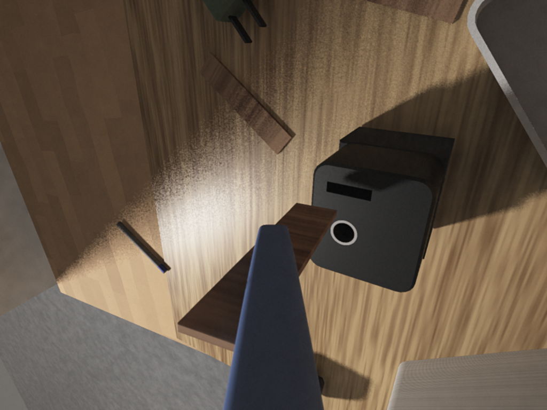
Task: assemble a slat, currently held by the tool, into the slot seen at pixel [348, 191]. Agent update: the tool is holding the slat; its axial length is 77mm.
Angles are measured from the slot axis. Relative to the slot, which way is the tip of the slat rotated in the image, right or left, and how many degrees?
Left, 7 degrees

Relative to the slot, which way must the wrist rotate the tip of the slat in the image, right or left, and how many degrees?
Right, 7 degrees

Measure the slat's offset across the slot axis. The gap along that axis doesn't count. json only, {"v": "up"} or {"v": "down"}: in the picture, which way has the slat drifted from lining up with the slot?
{"v": "down"}

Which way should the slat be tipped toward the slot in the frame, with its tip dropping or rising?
rising

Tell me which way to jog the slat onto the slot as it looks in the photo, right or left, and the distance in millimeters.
Right, 9 millimeters

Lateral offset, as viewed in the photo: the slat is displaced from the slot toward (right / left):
Left

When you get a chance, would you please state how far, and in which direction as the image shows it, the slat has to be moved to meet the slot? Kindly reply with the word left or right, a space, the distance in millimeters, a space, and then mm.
right 9 mm
